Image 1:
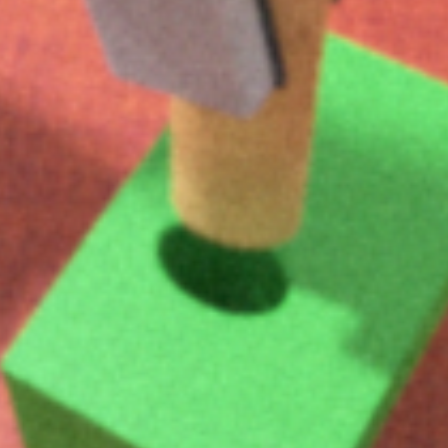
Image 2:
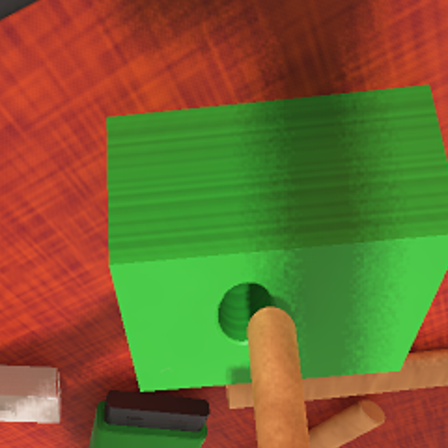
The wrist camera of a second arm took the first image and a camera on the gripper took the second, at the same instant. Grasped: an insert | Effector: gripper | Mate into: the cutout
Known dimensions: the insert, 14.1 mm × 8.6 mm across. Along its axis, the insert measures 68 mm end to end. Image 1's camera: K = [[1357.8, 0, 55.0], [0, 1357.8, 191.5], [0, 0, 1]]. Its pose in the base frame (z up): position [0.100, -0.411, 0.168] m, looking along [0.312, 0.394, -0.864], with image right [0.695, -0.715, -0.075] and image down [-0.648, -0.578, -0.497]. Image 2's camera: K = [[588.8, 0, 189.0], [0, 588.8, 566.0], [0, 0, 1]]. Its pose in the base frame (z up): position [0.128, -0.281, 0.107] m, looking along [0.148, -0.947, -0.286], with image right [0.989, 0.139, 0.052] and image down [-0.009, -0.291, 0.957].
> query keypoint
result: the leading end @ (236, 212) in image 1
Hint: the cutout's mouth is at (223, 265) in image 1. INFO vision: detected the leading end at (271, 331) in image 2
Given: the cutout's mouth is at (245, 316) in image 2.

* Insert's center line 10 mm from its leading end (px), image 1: (238, 165)
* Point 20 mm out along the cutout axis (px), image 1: (229, 173)
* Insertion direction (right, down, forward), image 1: [0.08, 0.50, 0.86]
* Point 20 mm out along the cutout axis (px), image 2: (254, 411)
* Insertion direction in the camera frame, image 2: [-0.05, -0.96, 0.29]
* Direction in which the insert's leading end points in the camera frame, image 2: [-0.05, -0.95, 0.30]
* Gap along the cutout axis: 4.5 mm
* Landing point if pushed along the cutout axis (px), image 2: (269, 310)
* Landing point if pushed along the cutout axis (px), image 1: (234, 232)
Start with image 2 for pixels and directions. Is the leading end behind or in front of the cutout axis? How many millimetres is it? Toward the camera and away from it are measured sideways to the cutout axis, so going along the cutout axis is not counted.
0.4 mm in front
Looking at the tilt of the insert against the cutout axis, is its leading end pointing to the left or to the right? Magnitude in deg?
0°
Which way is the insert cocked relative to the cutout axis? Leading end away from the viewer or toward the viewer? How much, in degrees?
1° away
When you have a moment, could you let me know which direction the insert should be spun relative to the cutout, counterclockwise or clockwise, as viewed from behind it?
Clockwise
